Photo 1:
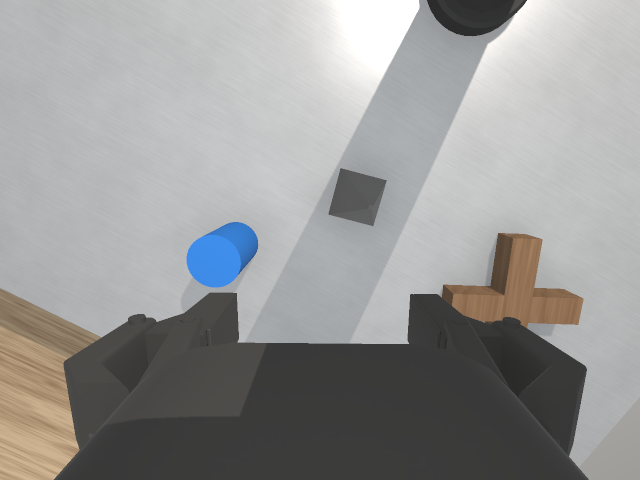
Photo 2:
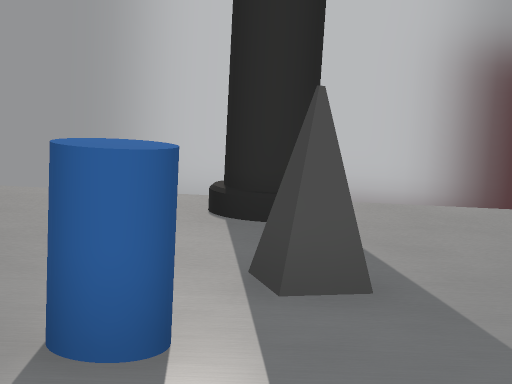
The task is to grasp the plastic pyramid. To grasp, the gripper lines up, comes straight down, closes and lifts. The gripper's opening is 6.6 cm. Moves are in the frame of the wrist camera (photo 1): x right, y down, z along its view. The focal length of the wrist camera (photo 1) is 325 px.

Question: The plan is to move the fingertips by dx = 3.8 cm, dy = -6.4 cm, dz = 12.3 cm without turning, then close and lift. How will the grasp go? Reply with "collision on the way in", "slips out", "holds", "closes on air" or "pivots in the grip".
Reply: holds
